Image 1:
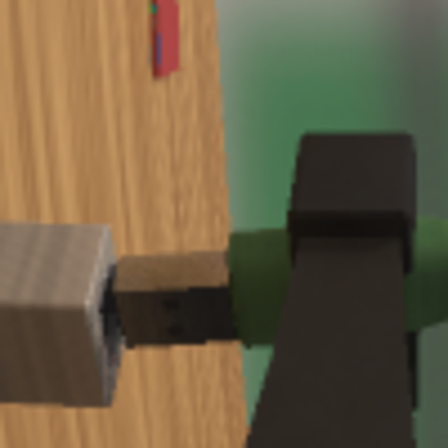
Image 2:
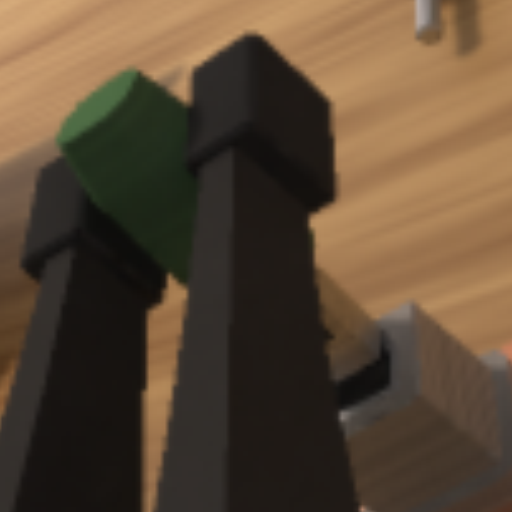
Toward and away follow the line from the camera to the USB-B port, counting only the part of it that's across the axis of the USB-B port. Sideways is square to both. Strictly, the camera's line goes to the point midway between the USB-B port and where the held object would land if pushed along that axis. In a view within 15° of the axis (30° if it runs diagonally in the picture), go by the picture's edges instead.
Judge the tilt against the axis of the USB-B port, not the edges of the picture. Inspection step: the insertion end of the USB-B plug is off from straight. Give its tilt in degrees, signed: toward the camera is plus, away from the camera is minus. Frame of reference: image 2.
5°
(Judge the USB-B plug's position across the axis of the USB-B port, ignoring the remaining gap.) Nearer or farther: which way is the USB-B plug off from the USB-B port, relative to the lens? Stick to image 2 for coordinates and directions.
Farther
